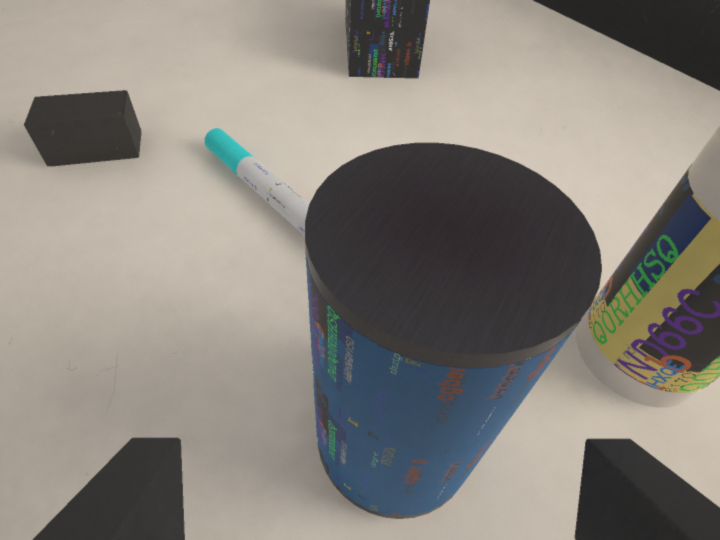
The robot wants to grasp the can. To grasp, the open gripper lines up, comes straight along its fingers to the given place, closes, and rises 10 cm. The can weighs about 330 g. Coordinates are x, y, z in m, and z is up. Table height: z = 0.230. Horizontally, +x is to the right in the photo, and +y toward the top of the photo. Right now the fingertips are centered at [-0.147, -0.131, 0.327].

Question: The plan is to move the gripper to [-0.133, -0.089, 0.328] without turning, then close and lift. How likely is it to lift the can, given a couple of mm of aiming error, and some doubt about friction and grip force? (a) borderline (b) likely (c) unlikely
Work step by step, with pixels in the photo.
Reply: Open fingertips: [278, 311] and [581, 315]
Their height above the table: 0.098 m
Way in: clear.
The fingers overlap it by 0.035 m from their tips.
Width at the pads: 0.065 m
Once gripped, the pads press on it head-on.
Weight: about 330 g
Center of mass: [414, 361]
The pads can hold that.
Answer: b
